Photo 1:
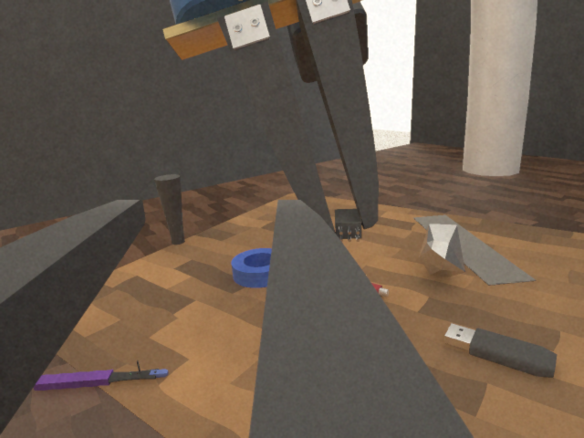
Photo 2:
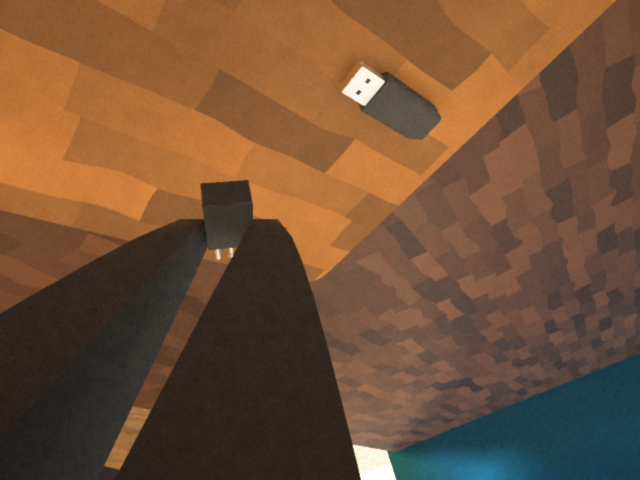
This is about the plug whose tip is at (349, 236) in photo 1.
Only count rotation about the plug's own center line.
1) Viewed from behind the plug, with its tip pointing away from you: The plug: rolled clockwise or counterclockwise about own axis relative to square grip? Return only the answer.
counterclockwise

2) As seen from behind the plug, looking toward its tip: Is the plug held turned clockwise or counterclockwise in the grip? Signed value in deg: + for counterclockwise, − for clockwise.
13
